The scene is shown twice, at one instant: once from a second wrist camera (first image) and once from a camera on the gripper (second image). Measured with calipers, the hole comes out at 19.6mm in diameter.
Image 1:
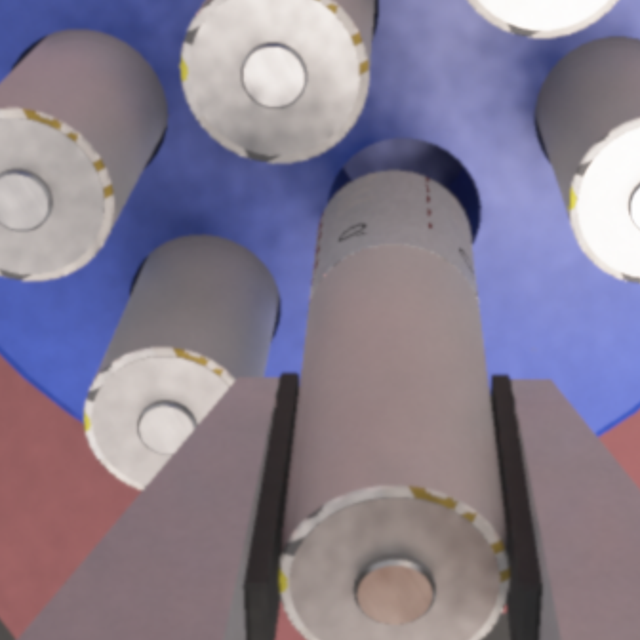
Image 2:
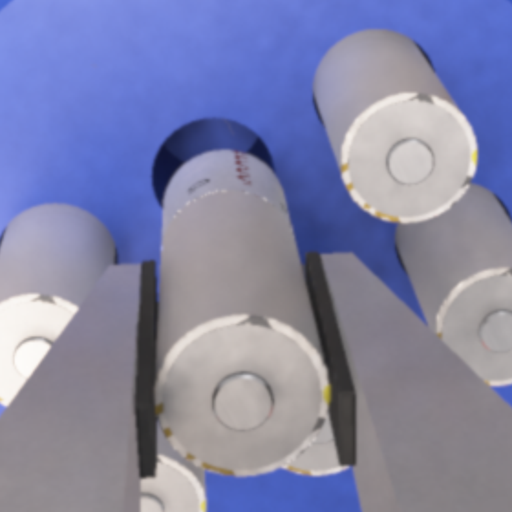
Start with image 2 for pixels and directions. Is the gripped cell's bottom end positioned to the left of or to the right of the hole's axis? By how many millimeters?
right, 1.3 mm
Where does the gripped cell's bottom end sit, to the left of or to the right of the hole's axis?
right
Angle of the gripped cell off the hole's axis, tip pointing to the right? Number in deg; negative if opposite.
0.0
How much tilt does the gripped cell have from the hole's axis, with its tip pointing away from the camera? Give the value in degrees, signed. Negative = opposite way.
3.7
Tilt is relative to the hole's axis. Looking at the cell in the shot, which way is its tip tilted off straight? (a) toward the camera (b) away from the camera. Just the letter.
b
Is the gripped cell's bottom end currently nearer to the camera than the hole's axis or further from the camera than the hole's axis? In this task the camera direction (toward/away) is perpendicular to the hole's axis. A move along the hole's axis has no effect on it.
further
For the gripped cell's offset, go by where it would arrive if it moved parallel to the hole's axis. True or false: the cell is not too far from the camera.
False
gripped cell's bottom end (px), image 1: [394, 241]
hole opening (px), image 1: [404, 213]
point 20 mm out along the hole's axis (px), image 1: [405, 271]
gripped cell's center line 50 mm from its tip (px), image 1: [394, 477]
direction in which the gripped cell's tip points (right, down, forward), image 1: [-0.04, -0.49, 0.87]
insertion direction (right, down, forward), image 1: [-0.04, -0.43, 0.90]
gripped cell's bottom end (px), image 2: [224, 208]
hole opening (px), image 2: [213, 176]
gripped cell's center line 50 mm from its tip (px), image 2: [237, 341]
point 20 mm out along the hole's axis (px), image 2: [217, 224]
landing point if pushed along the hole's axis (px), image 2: [221, 180]
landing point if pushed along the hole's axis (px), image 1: [394, 207]
